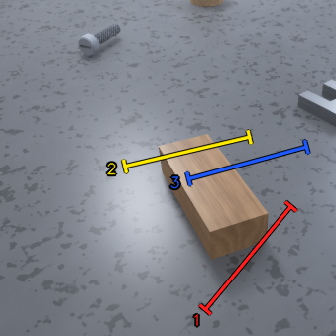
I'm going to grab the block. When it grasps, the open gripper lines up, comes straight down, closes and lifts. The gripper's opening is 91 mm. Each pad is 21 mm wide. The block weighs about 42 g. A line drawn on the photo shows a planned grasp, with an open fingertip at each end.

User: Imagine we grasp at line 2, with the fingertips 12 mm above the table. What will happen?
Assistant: It's held firmly, and lifts cleanly.
